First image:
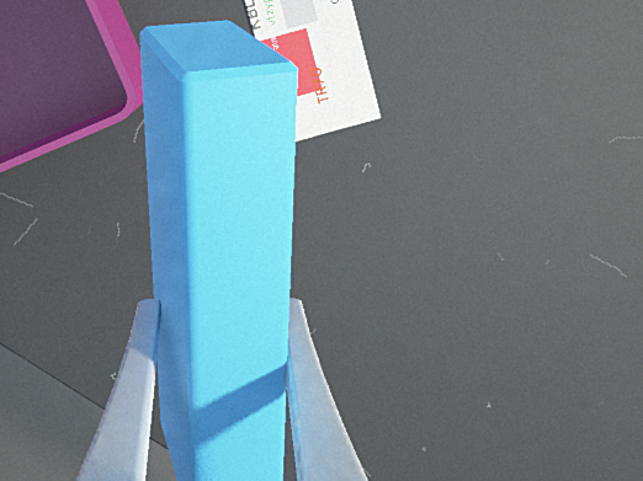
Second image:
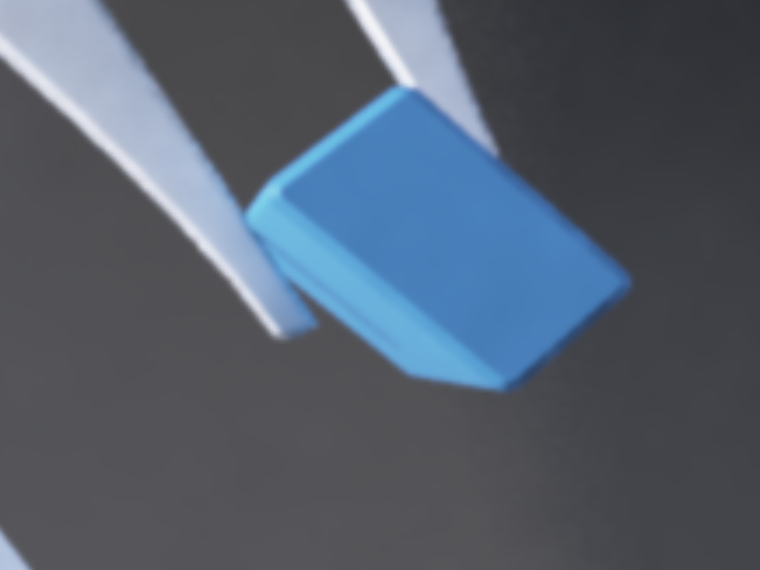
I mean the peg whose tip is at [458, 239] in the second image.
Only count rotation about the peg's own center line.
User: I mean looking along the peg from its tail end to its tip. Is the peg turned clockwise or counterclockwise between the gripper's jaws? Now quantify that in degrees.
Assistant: 16.9° clockwise

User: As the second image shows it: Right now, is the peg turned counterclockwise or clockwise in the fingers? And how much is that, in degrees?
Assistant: 16.9° counterclockwise
